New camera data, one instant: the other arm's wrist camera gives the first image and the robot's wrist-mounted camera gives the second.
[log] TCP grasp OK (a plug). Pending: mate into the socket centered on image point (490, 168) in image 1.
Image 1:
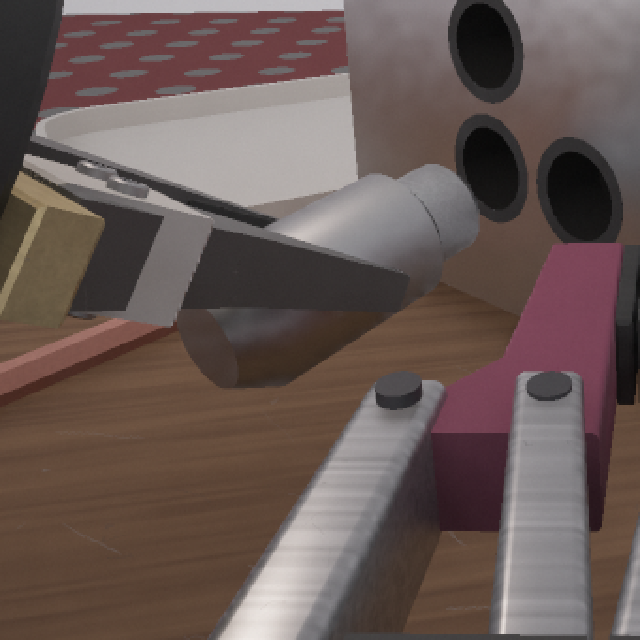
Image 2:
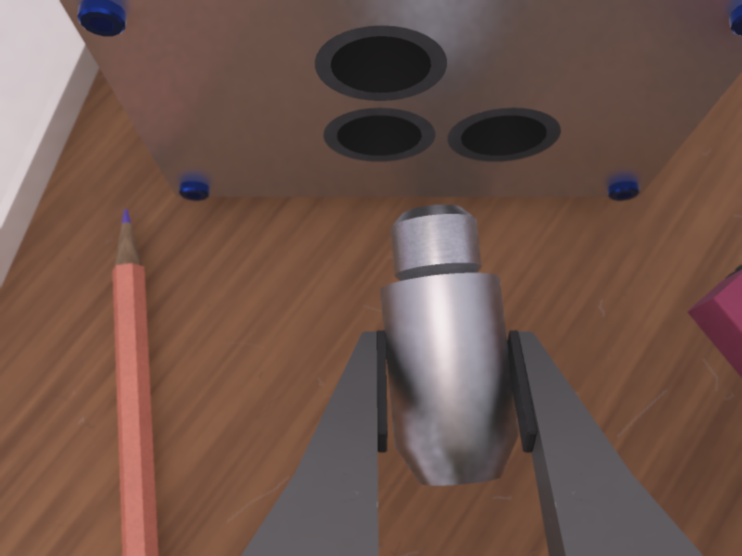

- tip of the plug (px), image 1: [455, 200]
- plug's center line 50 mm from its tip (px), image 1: [206, 344]
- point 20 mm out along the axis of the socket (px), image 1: [406, 195]
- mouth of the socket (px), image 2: [379, 136]
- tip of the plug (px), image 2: [431, 212]
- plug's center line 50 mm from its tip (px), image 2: [460, 479]
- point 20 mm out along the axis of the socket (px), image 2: [379, 230]
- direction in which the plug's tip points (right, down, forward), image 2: [-0.09, -0.98, 0.16]
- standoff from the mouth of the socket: 0.0165 m
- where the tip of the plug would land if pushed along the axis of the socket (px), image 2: [429, 135]
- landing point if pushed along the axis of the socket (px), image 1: [524, 177]
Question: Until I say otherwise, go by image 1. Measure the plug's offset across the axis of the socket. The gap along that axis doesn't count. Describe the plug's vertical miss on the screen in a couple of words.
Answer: Too far down
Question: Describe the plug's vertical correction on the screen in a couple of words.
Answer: Move it up
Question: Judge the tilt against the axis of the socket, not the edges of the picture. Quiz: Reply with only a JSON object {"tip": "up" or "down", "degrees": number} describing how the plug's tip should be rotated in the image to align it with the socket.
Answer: {"tip": "down", "degrees": 10}
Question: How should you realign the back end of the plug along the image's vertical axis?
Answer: Tilt it up
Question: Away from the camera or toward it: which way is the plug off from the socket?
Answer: toward
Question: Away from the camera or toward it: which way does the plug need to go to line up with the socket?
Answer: away
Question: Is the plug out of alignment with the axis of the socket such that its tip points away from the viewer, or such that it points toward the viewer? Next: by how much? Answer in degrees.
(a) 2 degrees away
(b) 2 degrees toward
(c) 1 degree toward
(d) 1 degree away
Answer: a
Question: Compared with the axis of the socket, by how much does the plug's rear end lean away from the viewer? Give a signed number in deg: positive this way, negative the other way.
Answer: -2
